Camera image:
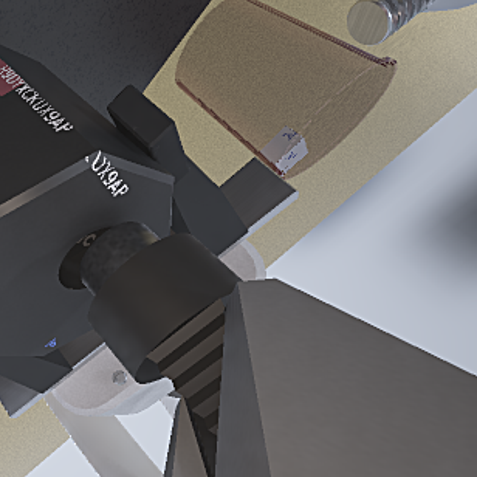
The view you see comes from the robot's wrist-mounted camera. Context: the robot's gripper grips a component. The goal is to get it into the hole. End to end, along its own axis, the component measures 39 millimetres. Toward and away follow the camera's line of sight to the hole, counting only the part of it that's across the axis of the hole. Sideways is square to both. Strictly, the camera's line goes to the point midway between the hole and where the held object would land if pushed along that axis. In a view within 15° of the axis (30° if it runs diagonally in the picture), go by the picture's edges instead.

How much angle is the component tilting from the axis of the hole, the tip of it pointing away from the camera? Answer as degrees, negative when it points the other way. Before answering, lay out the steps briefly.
If it were straight, the component would be seen about 55° from end-on
It's seen about 61° from end-on
Its rear end leans 61 - 55 = 6° away from the camera, so its tip points towards the camera
Answer: -6
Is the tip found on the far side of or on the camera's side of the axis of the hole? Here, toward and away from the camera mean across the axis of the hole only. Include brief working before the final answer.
Tip at (110, 251), hole at (93, 260)
Gap along the axis ≈ 2.9 mm
Pushed straight in, it lands at (102, 242)
Its miss has a component of 8.3 px towards the camera
Scale that way ≈ 2.93 px/mm
Offset = 8.3 / 2.93 = 2.8 mm
Answer: Camera's side
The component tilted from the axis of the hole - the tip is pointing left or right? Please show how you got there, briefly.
Tip at (110, 251)
20 mm back along its center line: (180, 326)
If it were straight, that would be at (174, 324)
The difference has a component of 4.0 px right
At about 6.3 px/mm, that's 4.0 / 6.3 = 0.6 mm
Its rear end leans asin(0.6 / 20) = 2° that way, so its tip points left
Answer: Left
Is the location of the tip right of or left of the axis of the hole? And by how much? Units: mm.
Right, 3.4 mm
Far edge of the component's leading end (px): (120, 263)
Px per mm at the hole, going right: 5.2
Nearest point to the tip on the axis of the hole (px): (101, 269)
